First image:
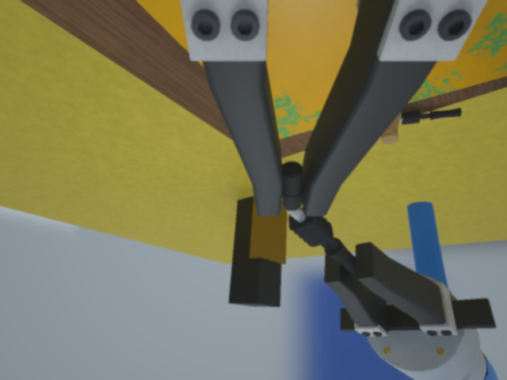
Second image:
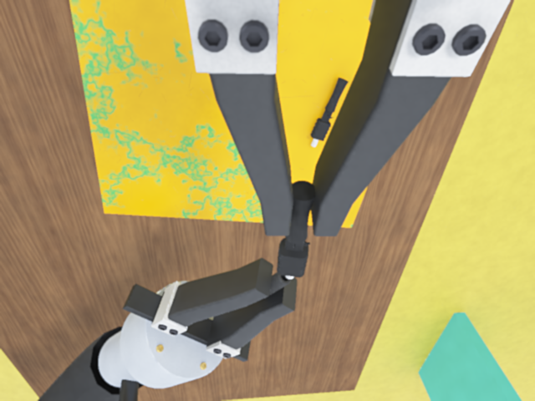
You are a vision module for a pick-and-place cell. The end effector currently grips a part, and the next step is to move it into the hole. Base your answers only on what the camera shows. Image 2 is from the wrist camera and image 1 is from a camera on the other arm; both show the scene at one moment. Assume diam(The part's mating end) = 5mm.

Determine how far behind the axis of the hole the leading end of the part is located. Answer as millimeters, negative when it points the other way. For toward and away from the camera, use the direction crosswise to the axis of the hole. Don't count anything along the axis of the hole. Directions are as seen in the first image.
0

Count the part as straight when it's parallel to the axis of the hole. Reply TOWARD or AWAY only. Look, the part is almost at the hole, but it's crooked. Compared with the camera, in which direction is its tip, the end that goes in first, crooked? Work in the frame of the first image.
AWAY

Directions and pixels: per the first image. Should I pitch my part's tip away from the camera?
No.

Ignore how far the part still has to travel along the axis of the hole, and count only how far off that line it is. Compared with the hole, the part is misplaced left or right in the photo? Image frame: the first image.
Left

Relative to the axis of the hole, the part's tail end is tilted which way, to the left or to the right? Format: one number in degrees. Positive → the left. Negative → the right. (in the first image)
-33

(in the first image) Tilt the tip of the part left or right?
Right
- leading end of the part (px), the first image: [289, 206]
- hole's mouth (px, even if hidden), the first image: [292, 203]
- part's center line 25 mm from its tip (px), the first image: [318, 233]
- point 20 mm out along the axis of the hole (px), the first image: [292, 226]
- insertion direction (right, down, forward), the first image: [-0.11, -0.61, -0.79]
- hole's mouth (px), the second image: [284, 276]
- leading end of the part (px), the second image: [289, 275]
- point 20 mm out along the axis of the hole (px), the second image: [308, 261]
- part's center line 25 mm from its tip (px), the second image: [293, 251]
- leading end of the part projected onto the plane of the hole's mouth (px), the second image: [286, 277]
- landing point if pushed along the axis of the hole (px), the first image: [289, 203]

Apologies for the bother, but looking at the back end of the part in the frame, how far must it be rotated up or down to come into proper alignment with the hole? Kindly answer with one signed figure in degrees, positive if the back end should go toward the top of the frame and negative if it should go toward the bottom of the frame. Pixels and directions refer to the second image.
-20°

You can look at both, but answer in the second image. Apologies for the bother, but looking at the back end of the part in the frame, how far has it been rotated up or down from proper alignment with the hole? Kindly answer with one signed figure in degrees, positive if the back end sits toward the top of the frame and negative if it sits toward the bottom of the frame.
+20°
